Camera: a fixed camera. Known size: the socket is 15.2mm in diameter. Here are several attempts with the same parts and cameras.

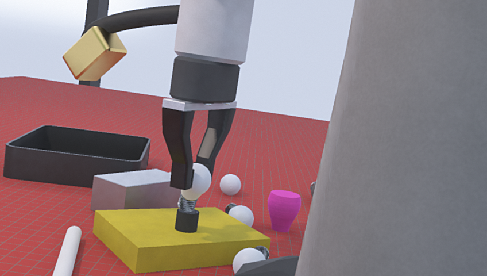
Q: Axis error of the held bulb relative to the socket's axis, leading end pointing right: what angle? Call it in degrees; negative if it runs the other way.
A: -8
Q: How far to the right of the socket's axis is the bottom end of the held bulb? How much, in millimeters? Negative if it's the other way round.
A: -2.3
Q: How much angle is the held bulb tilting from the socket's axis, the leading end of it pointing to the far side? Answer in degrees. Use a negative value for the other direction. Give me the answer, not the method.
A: 29
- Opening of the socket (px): (188, 211)
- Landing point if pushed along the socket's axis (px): (185, 210)
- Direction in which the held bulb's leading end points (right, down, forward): [-0.30, 0.76, 0.58]

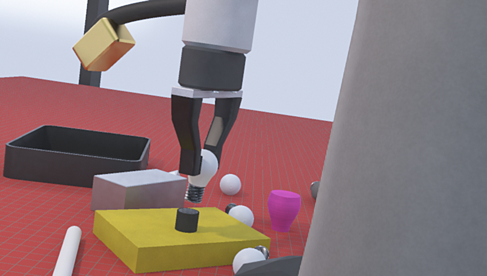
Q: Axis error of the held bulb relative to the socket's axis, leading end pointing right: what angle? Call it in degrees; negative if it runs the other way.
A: -7
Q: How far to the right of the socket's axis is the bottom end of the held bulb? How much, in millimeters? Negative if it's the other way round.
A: 2.4
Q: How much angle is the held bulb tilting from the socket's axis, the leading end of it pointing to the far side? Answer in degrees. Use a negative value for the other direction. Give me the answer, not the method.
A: 3
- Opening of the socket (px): (188, 211)
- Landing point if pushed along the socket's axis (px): (191, 211)
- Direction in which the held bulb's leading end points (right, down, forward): [-0.26, 0.95, 0.17]

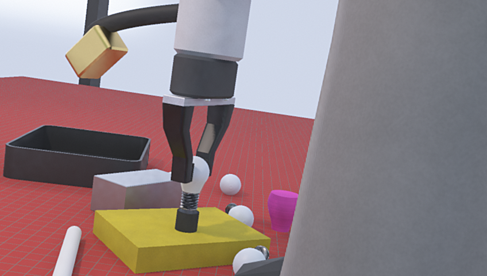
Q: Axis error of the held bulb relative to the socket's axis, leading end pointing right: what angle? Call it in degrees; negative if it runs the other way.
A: 0
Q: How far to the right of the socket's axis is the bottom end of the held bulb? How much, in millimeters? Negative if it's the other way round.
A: 0.0
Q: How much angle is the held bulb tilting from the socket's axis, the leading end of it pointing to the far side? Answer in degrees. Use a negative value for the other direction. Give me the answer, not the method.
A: 0
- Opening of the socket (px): (188, 211)
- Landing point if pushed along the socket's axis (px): (188, 211)
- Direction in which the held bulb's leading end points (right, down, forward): [-0.14, 0.98, 0.13]

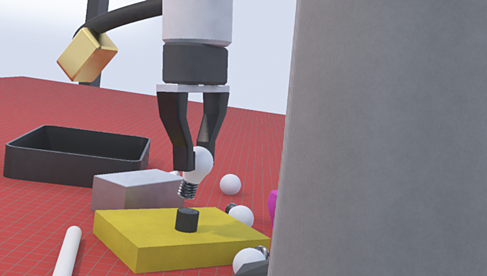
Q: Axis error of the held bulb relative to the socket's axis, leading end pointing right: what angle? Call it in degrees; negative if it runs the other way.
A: -11
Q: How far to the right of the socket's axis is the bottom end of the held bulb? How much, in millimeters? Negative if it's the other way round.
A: -3.7
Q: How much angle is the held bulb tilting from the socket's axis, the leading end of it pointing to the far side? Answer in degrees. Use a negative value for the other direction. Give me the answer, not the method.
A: 5
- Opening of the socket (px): (188, 211)
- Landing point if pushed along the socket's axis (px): (183, 209)
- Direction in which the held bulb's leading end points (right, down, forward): [-0.34, 0.92, 0.20]

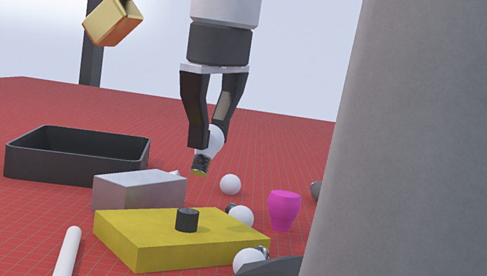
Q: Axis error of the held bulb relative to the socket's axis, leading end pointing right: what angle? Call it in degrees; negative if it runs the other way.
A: -9
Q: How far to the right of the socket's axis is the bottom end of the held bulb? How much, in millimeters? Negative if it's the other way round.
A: 3.7
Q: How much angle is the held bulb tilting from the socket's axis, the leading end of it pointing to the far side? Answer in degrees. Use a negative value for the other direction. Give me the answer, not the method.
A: -28
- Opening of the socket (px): (188, 211)
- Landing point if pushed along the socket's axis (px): (192, 212)
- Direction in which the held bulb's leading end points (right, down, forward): [-0.26, 0.90, -0.36]

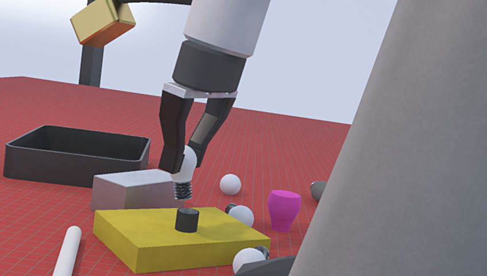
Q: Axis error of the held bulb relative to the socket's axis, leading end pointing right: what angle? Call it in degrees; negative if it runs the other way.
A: 12
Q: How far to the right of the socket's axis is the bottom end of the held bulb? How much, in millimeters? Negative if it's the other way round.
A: -4.8
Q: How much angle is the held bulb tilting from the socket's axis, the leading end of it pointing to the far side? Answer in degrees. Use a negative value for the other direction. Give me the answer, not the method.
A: -3
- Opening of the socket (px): (188, 211)
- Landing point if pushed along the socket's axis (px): (181, 214)
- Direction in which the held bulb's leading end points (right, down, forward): [0.07, 0.99, 0.09]

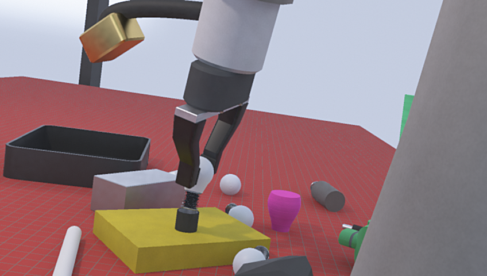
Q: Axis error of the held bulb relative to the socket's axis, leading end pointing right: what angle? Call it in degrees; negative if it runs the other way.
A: -6
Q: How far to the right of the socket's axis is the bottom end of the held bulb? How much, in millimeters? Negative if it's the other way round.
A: 0.5
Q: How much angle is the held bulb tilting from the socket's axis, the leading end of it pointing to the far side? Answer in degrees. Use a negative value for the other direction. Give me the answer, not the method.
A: -13
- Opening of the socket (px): (188, 211)
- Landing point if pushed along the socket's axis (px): (188, 213)
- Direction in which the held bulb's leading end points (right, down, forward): [-0.22, 0.97, -0.09]

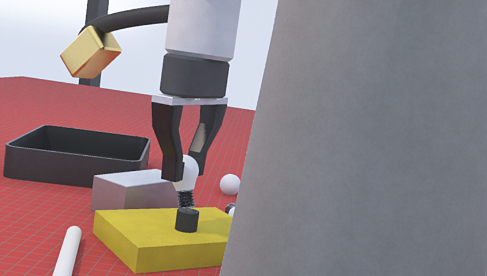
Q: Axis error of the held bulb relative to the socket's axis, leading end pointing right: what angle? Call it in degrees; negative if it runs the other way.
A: 13
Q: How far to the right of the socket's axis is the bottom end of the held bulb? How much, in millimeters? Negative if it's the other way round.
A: -1.5
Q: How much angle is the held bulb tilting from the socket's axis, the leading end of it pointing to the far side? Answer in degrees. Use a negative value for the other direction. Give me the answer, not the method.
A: -10
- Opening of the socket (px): (188, 211)
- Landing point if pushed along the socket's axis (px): (186, 210)
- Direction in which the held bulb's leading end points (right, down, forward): [0.10, 0.99, -0.02]
